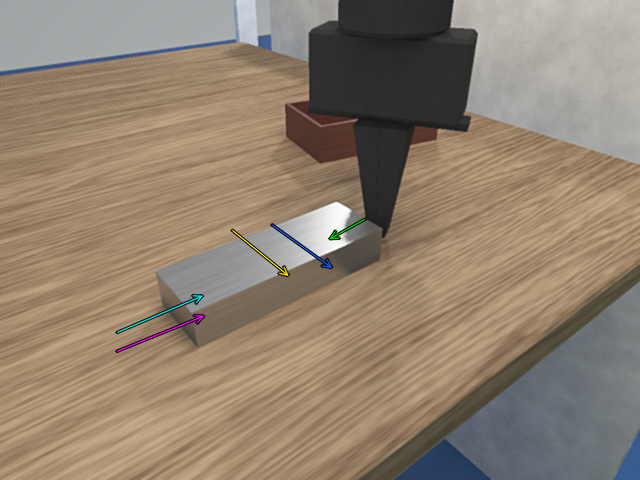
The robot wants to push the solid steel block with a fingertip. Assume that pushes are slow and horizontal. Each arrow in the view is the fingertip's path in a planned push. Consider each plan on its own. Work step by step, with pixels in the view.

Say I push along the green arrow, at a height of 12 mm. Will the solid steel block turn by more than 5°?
Center of mass: [277, 265]
Path: [364, 219] to [330, 238]
Looking along the push, its line passes 1 mm left of the center of mass.
That leaves almost no lever to turn it.
Answer: No.

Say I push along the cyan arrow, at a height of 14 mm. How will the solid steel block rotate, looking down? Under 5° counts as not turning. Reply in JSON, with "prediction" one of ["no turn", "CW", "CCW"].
Center of mass: [277, 265]
Path: [117, 332] to [201, 296]
Looking along the push, its line passes 1 mm left of the center of mass.
That leaves almost no lever to turn it.
Answer: {"prediction": "no turn"}
